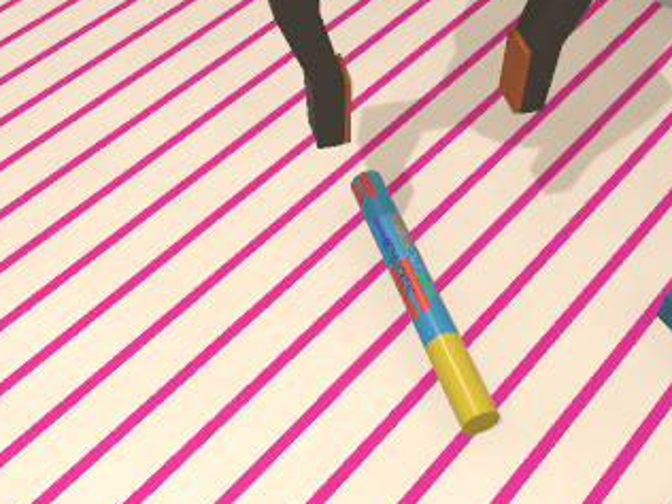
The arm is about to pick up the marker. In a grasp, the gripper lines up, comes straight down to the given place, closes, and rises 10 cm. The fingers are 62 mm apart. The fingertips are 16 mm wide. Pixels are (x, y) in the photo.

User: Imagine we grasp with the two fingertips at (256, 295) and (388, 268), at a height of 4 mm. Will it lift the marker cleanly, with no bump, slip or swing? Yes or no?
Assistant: No
